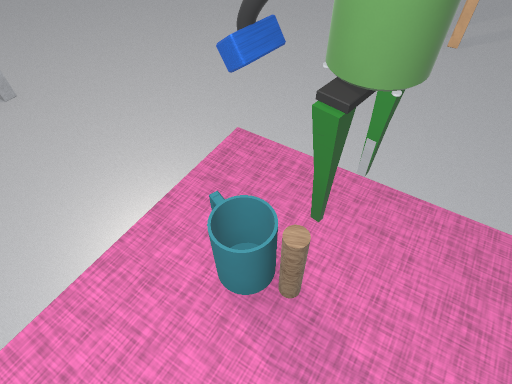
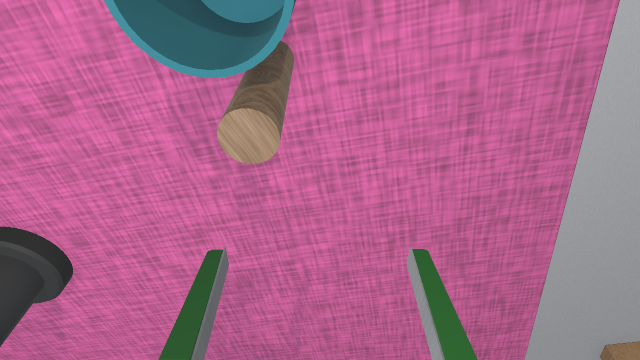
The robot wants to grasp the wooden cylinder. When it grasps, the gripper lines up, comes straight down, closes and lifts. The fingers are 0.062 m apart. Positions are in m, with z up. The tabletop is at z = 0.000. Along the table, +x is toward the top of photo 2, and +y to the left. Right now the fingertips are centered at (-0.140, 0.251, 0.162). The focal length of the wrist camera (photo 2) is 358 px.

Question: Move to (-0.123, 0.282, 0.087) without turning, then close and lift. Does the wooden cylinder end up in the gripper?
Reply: Yes.

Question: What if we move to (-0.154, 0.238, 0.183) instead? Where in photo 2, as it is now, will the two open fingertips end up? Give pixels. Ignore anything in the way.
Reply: (263, 337) and (459, 336)

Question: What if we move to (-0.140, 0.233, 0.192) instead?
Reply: (273, 340) and (500, 339)

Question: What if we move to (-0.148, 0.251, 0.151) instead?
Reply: (238, 249) and (401, 249)

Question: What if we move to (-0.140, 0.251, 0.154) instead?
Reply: (232, 239) and (403, 239)

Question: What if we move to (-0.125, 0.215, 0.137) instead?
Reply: (331, 178) and (496, 177)

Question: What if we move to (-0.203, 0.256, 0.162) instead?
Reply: (239, 354) and (378, 354)

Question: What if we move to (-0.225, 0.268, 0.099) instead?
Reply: (241, 275) and (341, 275)
